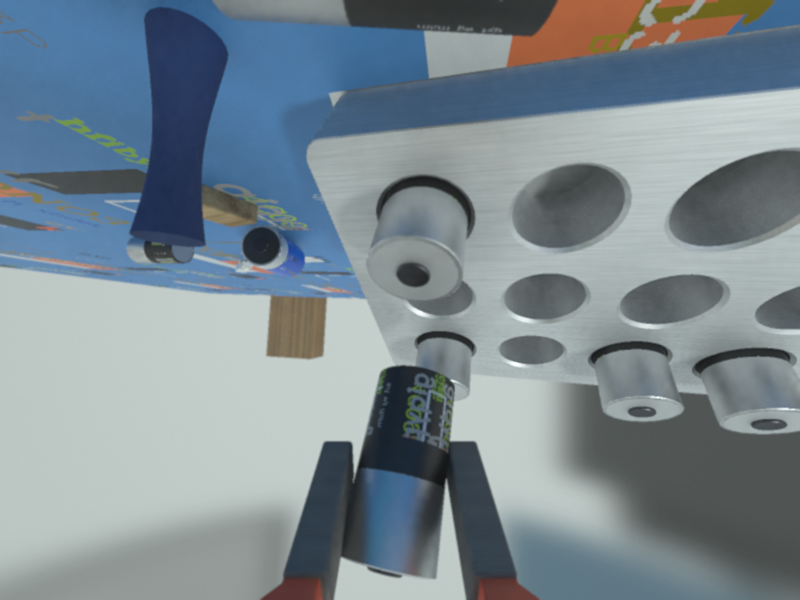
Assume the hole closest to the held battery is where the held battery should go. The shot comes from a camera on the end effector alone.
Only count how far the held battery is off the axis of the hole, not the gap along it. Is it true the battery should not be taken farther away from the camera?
Yes

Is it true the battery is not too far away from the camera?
No

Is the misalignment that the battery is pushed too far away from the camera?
Yes

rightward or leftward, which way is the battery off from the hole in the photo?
leftward

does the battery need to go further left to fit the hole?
no

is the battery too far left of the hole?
yes
